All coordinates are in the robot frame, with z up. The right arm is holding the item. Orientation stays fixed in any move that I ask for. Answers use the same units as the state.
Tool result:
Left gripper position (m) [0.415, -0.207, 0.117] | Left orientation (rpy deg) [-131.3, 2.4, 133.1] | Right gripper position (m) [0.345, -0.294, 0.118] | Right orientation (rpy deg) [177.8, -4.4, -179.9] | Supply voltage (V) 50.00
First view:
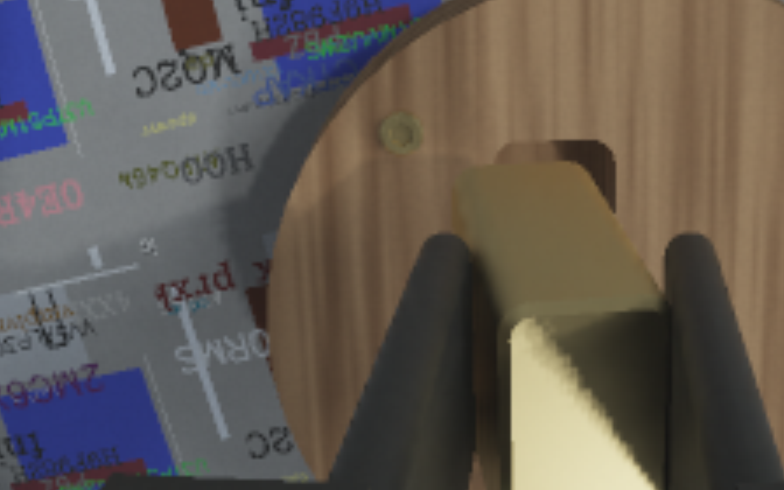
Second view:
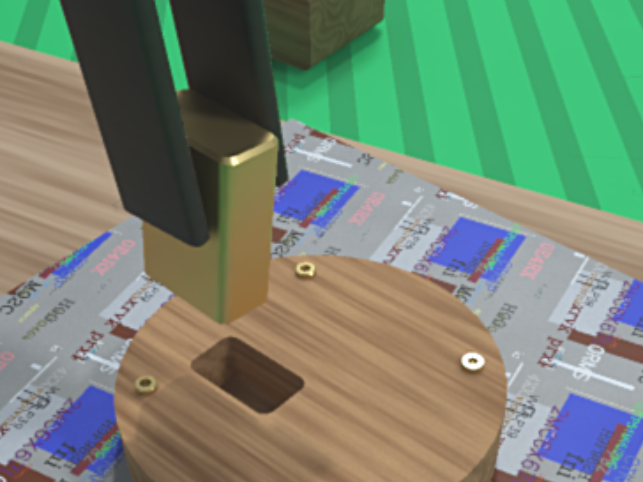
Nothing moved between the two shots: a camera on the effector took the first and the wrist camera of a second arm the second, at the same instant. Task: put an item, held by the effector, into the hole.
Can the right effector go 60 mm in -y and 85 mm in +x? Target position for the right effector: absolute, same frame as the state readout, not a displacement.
[0.430, -0.354, 0.118]

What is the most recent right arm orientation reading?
[177.8, -4.4, -179.9]
